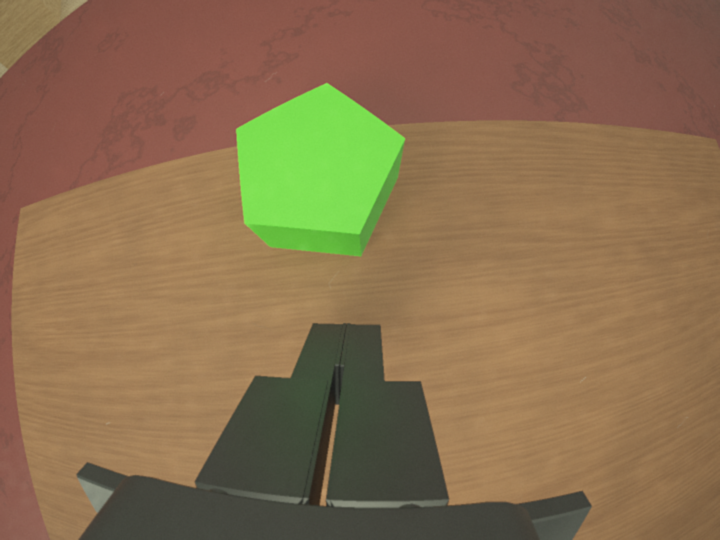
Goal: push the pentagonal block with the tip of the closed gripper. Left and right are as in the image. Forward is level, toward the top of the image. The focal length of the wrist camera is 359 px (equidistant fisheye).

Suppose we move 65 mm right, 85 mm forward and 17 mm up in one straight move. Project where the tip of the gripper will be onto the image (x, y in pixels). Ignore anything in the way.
(485, 150)

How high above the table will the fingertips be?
29 mm

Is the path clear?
Yes
